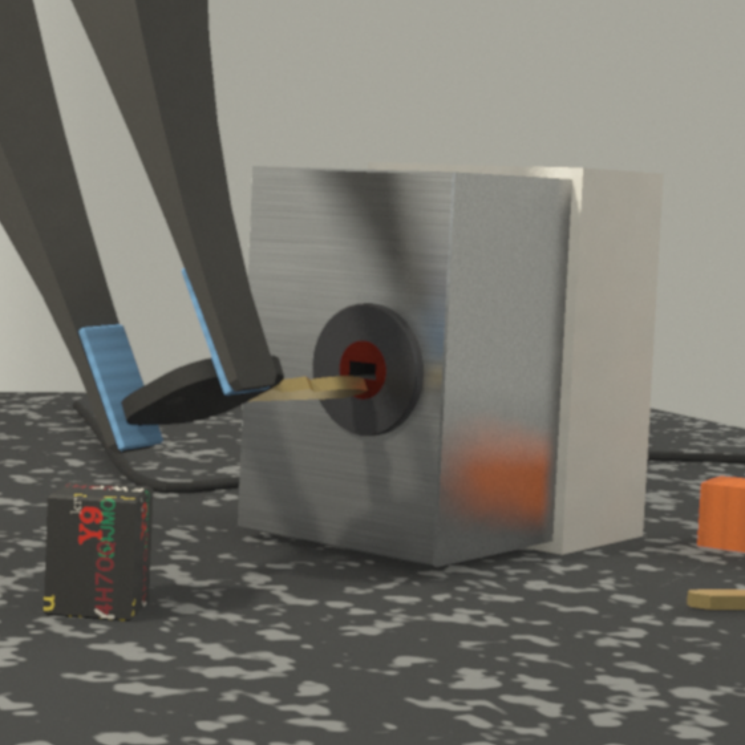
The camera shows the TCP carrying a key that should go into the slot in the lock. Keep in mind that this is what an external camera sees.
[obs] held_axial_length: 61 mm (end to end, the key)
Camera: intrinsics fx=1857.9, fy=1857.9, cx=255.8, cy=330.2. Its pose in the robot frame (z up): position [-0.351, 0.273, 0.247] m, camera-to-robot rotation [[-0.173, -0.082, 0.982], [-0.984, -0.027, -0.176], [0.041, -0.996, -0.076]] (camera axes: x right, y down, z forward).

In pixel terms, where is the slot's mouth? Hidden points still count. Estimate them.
x=362, y=369

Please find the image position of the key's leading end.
x=362, y=386

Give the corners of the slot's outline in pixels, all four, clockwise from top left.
x=349, y=360, x=376, y=363, x=375, y=379, x=348, y=376

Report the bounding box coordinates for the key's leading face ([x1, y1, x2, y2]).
[356, 378, 367, 393]

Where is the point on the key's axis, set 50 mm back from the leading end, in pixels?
x=193, y=391

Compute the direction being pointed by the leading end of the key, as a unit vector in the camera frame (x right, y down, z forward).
[0.68, 0.00, 0.74]

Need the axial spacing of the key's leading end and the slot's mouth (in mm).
0 mm

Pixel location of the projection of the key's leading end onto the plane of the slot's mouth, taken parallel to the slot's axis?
x=362, y=386

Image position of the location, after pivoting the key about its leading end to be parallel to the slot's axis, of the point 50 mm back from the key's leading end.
x=199, y=400

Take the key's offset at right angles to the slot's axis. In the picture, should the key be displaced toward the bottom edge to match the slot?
No

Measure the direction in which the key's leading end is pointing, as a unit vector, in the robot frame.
[0.60, -0.80, -0.03]

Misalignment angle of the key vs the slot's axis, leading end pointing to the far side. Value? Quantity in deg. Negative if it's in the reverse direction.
-2

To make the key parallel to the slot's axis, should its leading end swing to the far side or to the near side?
Far side

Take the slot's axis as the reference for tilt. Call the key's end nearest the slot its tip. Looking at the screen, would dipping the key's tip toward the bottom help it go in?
No

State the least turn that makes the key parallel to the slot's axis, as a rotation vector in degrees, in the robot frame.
[-1, -1, 2]

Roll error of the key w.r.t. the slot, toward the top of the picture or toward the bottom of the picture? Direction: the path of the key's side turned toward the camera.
Up

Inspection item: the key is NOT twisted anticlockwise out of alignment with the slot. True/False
False

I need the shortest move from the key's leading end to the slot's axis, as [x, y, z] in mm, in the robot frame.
[0.1, 0.1, 3.4]

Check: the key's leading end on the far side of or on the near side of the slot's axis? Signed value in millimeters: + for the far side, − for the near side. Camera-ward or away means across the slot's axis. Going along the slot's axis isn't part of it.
0
